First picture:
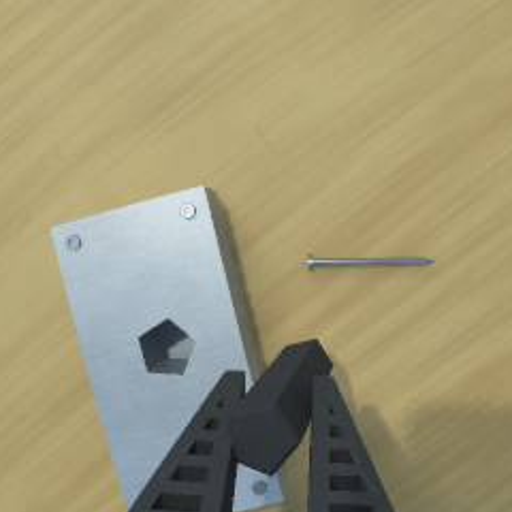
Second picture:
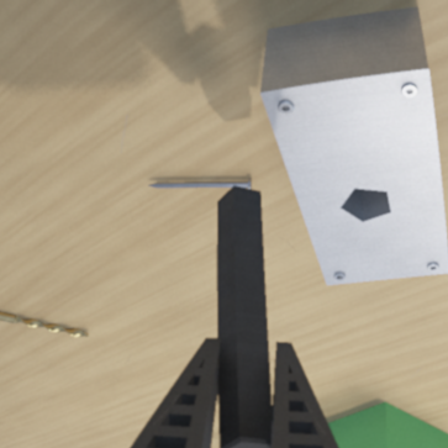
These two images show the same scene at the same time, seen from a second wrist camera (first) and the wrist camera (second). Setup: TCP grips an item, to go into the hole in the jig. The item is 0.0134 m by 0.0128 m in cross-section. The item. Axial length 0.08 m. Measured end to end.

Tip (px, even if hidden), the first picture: [307, 362]
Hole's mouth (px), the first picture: [166, 349]
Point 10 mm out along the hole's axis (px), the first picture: [160, 354]
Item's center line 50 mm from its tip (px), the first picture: [282, 403]
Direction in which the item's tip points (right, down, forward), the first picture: [0.03, -0.20, 0.98]
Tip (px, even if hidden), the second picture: [241, 199]
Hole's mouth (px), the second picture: [367, 204]
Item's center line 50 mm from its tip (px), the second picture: [245, 343]
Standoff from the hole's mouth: 2.3 mm
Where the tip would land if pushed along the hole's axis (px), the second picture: [241, 193]
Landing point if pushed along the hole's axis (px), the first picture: [307, 361]
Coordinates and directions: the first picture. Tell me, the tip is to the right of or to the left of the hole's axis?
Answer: Right
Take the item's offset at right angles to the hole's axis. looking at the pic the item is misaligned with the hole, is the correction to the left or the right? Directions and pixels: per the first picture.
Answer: to the left
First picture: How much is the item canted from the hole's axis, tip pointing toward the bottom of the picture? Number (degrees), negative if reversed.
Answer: -1
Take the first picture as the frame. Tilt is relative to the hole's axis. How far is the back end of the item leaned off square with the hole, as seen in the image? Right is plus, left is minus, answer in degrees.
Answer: -6°
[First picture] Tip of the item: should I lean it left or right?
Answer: Left.
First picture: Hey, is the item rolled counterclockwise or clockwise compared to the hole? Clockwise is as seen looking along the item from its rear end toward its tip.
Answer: Clockwise
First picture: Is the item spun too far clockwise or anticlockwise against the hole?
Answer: clockwise
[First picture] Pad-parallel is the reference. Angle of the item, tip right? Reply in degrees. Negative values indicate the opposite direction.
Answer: +6
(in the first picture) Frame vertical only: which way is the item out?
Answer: Toward the bottom
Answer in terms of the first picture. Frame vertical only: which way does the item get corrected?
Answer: Toward the top
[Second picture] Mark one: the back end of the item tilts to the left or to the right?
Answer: right
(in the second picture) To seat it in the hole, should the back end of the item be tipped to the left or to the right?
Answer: left
